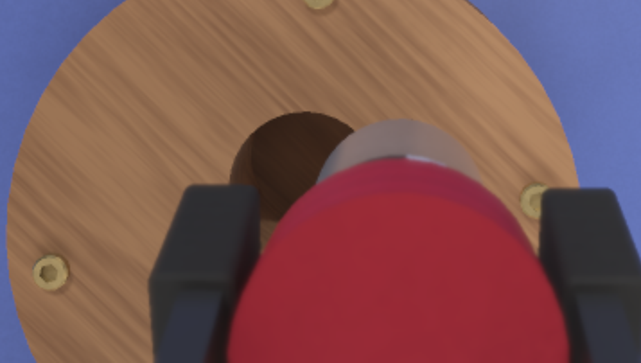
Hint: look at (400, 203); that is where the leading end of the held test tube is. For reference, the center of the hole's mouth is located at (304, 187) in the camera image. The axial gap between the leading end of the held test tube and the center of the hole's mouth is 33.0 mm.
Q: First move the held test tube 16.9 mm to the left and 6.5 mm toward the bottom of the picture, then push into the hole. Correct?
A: Yes. It's already straight, so go ahead.
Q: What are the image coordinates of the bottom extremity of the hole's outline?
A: (304, 263)
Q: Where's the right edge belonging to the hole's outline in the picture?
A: (380, 187)
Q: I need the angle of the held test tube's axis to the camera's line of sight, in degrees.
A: 14°
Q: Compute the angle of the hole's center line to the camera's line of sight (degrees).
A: 16°
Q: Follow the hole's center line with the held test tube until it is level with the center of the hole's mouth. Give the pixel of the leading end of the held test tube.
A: (401, 150)
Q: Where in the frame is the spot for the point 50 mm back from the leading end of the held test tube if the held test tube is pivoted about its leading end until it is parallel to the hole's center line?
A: (395, 360)
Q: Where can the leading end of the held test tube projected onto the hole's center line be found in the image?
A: (280, 249)
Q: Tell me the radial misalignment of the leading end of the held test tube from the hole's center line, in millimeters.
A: 18.1 mm
